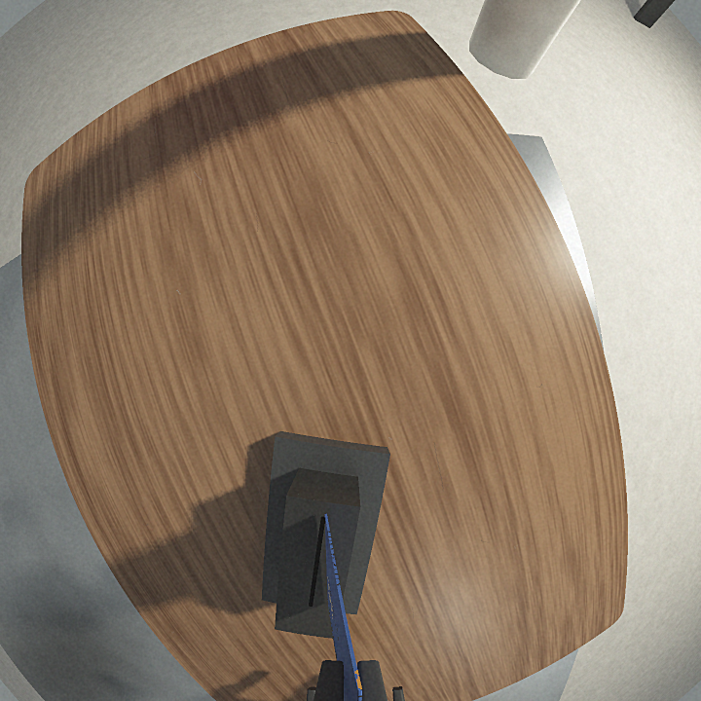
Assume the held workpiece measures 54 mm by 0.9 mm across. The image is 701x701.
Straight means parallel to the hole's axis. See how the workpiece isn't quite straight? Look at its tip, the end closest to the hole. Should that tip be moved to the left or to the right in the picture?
Right

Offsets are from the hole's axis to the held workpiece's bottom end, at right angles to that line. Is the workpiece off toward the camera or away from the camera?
toward the camera

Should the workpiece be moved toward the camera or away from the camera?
away from the camera

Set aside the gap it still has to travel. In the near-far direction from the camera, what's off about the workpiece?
It's too near the camera.

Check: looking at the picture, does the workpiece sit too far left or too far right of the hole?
Too far right

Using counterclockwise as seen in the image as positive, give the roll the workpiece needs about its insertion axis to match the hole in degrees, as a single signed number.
-8

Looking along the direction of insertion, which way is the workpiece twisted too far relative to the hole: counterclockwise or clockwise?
counterclockwise
